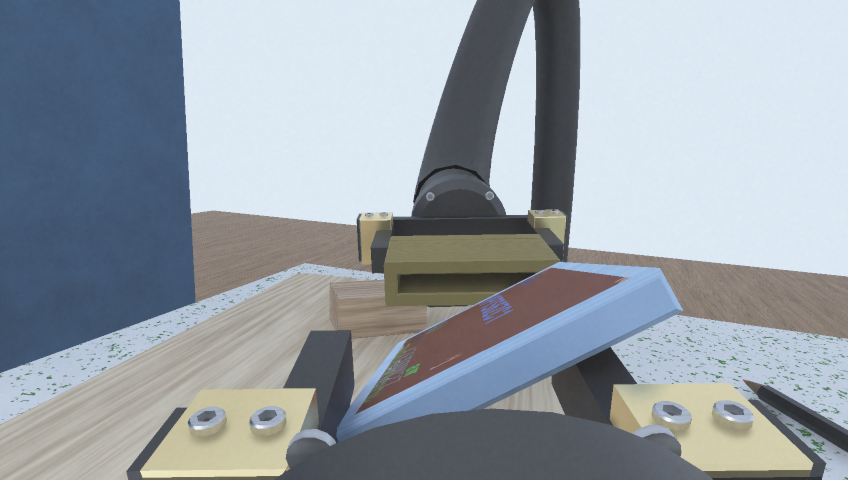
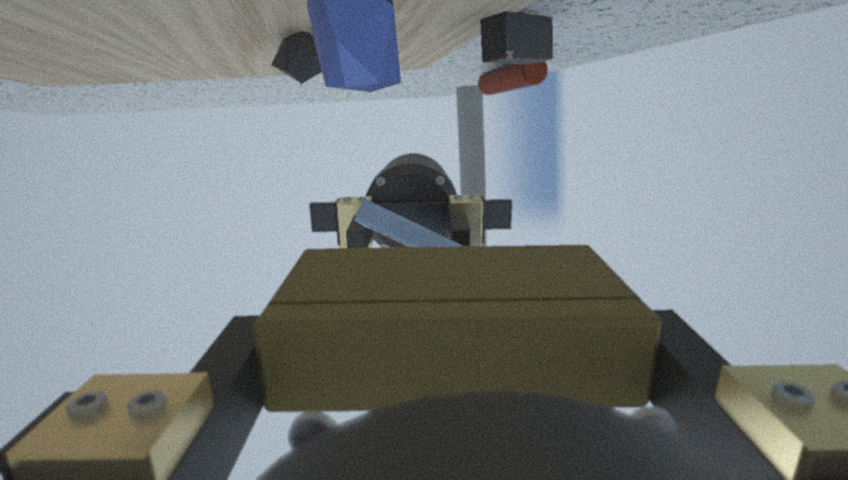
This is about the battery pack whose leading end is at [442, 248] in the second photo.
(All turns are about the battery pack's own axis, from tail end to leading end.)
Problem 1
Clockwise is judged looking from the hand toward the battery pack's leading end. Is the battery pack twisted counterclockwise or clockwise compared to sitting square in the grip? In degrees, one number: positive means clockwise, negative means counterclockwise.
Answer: -26
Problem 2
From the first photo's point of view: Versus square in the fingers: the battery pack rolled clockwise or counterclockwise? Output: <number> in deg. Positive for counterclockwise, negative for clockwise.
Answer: 26
